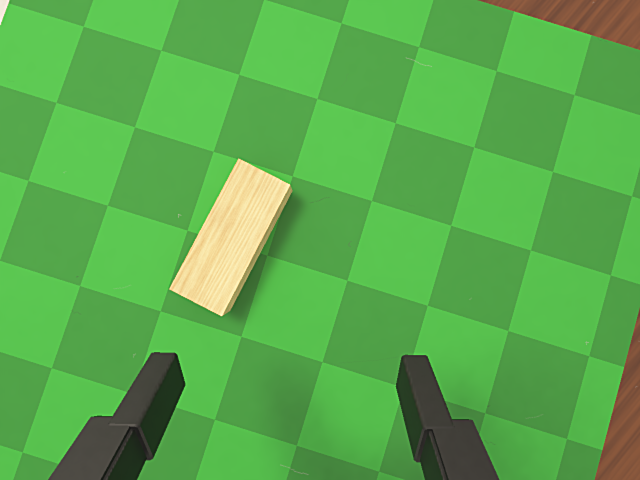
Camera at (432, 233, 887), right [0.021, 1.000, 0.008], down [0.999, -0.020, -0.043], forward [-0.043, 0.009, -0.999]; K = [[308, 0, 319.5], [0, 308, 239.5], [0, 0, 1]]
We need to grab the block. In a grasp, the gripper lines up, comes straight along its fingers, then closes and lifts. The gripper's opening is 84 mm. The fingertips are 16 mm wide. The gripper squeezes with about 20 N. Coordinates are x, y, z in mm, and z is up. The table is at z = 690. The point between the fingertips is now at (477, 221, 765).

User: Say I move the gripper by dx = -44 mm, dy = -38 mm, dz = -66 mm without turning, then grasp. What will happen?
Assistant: It's held firmly, and lifts cleanly.
